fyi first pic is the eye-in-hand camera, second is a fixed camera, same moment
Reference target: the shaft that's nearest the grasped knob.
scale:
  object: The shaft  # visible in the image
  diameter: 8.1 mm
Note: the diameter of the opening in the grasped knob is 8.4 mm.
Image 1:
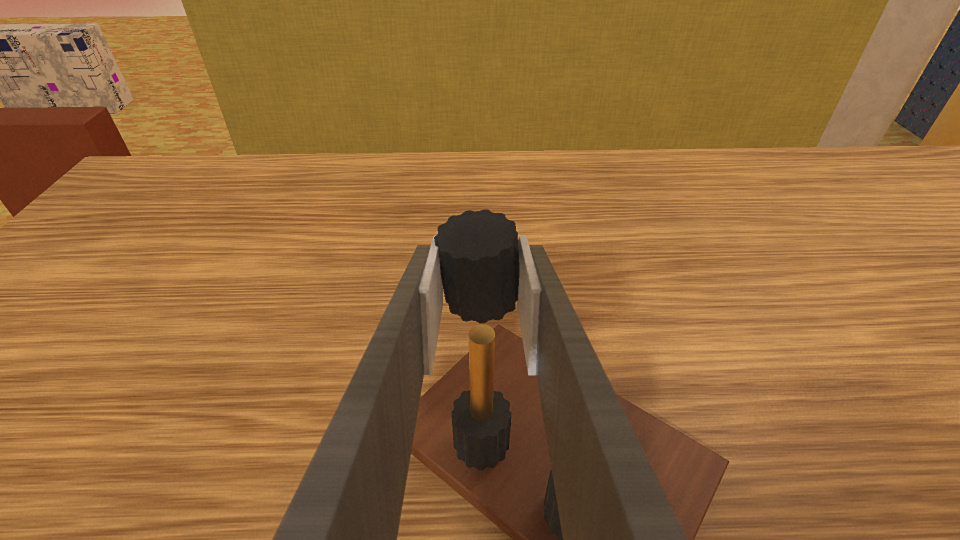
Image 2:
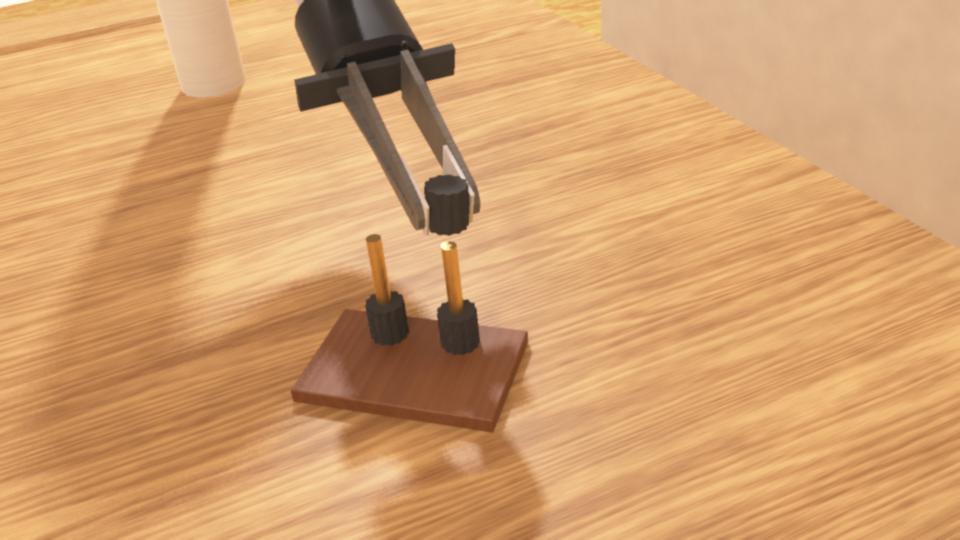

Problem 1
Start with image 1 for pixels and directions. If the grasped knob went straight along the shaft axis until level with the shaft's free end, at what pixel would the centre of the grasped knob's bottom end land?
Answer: (482, 328)

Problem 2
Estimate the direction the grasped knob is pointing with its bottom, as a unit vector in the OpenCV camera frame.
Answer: [0.08, 0.75, 0.66]

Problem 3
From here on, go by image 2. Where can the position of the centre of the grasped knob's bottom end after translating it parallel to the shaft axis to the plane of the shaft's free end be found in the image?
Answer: (449, 248)

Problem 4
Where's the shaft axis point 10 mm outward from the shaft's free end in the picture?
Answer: (446, 229)

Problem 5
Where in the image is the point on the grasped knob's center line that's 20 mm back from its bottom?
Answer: (446, 189)

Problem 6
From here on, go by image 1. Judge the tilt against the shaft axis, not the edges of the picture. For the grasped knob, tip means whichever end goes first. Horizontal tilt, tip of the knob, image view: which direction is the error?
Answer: Right

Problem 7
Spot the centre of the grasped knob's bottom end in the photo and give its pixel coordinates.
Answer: (482, 295)

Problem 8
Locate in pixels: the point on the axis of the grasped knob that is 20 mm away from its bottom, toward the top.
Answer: (476, 241)

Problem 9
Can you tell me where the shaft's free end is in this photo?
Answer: (481, 334)

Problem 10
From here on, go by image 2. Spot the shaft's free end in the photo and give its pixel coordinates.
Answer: (448, 245)

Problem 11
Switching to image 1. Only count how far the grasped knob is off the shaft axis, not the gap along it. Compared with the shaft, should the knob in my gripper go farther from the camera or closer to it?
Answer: It should go closer to the camera.

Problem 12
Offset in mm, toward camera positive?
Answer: -2 mm

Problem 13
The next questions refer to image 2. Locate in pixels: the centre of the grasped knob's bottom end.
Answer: (447, 224)

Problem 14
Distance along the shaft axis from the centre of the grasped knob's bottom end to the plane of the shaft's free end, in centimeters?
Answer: 1.4 cm

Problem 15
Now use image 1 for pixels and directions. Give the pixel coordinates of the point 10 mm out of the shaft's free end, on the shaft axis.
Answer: (481, 311)
